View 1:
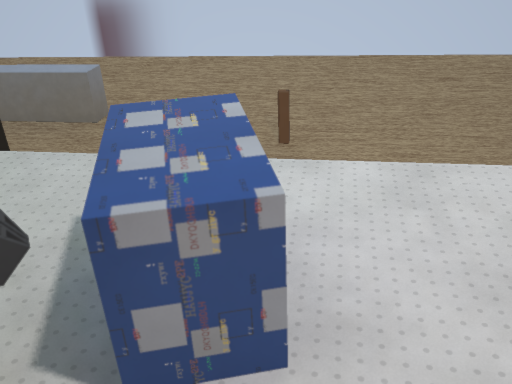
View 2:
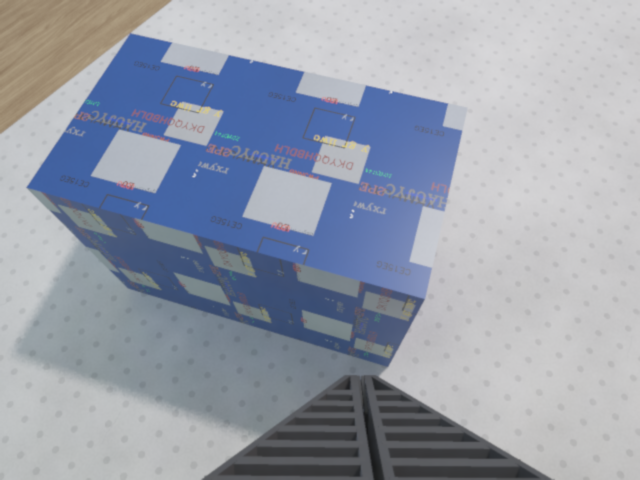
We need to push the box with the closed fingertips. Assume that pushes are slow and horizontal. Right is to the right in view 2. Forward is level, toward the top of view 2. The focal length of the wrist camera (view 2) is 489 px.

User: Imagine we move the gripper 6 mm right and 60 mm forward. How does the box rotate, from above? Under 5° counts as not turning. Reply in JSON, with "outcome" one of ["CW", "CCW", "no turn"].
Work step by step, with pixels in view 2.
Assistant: The push goes from [359, 400] to [370, 221].
In view 2, it goes mostly up.
The center of mass is at [269, 213]. Projected to the push's height, it's at [262, 179].
The push's line passes right of the center of mass.
Pushing up, right of the center of mass, turns it counterclockwise.
Answer: {"outcome": "CCW"}

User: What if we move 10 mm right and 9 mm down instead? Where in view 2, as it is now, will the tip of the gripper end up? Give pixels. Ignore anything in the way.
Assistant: [389, 405]

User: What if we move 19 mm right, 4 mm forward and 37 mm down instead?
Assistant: [404, 403]
